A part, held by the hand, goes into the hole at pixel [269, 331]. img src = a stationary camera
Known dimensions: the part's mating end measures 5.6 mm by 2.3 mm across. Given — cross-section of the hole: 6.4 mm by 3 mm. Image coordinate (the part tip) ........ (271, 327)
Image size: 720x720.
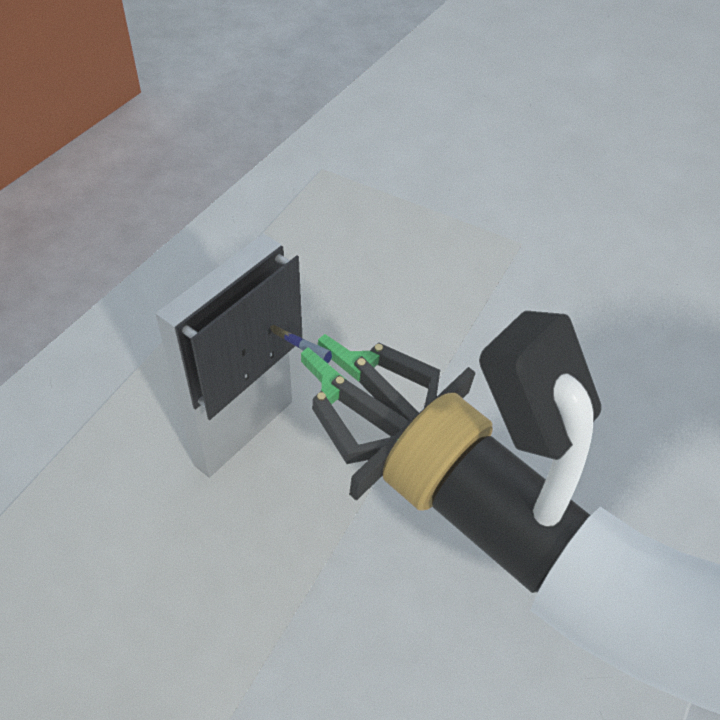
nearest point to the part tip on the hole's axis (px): (282, 339)

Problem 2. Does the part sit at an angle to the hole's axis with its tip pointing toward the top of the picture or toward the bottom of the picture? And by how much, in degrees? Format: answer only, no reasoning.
down, 5°

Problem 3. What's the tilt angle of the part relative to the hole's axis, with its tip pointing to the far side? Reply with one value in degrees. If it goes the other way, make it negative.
5

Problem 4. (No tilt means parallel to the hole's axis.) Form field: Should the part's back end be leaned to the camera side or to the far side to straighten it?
The back end should be leaned 5° to the far side.

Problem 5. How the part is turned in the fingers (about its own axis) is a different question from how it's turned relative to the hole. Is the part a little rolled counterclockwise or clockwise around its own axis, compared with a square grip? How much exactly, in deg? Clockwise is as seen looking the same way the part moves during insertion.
Hard to tell from this view: somewhere between 34° clockwise and 17° counterclockwise. A closer look or another angle would help.
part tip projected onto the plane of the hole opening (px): (258, 319)

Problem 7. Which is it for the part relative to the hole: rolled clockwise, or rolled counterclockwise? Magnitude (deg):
Unclear from this view: probably between 25° clockwise and 27° counterclockwise. I'd look again from closer, or from another side.
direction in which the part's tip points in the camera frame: [-0.79, -0.41, 0.46]

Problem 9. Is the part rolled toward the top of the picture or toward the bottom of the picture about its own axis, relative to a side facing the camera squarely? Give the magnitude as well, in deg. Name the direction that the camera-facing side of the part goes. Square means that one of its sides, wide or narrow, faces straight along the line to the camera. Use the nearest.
Can't tell exactly from this view: probably between 55° up and 4° up. I'd look again from closer, or from another side.
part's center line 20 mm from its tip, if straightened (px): (295, 343)

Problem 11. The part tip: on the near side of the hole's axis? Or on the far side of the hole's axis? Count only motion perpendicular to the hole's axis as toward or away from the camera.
near side

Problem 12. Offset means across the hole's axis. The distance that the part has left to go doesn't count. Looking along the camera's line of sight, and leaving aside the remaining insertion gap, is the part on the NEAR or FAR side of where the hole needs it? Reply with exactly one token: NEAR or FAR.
NEAR
